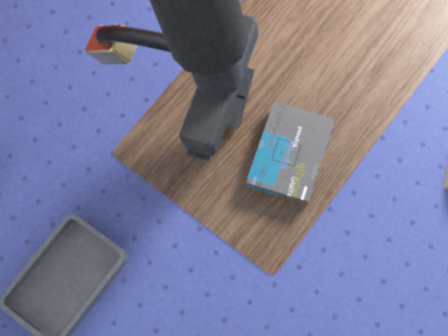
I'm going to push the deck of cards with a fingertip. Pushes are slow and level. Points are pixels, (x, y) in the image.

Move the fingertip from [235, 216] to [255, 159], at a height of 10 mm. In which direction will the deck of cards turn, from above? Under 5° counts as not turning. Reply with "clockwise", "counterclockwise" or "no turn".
clockwise
